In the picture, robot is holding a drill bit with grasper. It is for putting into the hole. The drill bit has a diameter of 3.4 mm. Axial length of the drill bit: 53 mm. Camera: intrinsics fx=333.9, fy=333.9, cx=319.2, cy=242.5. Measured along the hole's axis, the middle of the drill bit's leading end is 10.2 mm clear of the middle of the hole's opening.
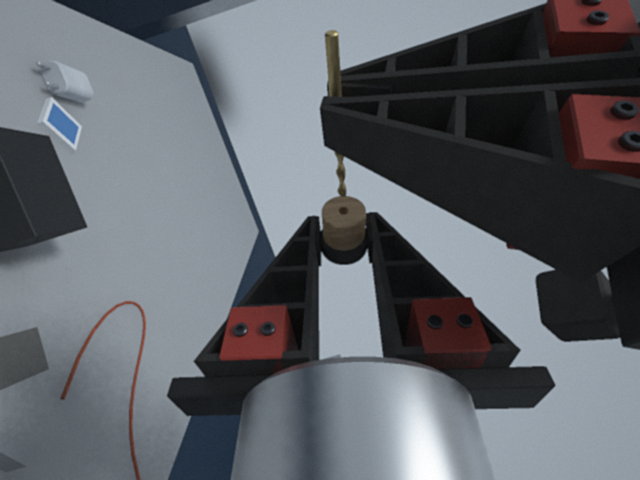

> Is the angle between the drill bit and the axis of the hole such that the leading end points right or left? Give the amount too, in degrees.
right, 2 deg
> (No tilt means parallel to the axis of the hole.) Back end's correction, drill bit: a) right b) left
a
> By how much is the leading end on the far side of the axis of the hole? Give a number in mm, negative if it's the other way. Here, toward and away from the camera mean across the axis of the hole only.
-1.9
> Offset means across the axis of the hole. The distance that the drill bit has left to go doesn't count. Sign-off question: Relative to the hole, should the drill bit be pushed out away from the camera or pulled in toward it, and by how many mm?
Out away from the camera, 1.9 mm
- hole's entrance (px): (343, 210)
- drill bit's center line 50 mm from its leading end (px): (332, 47)
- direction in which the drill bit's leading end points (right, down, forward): [0.10, 0.62, 0.78]
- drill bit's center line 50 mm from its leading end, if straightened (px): (340, 46)
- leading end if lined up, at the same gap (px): (343, 191)
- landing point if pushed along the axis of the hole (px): (342, 214)
